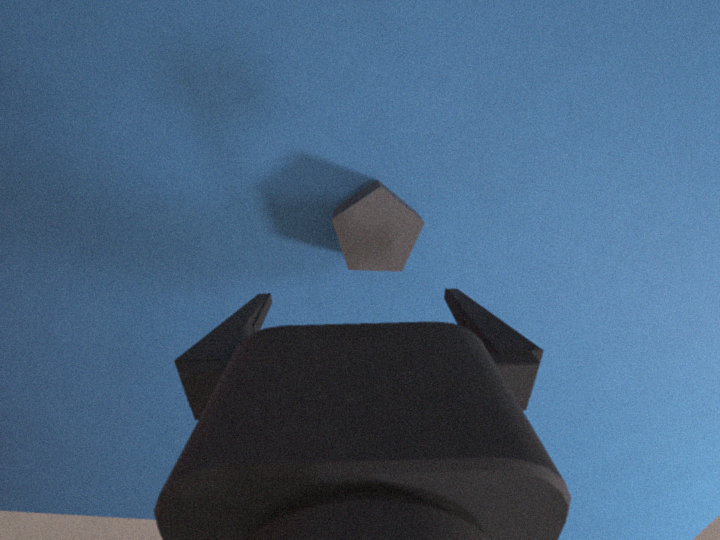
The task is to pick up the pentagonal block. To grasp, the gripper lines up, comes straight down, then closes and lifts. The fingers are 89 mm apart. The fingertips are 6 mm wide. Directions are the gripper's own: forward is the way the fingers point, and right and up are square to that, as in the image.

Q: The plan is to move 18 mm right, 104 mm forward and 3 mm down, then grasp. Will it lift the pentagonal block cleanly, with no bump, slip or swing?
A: Yes

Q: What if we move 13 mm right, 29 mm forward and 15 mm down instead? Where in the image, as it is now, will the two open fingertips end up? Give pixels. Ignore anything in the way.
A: [308, 294] and [451, 290]

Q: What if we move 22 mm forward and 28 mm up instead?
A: [274, 232] and [438, 228]

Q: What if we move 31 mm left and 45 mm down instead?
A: [228, 367] and [383, 363]

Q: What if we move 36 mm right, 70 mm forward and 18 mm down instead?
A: [346, 270] and [465, 267]
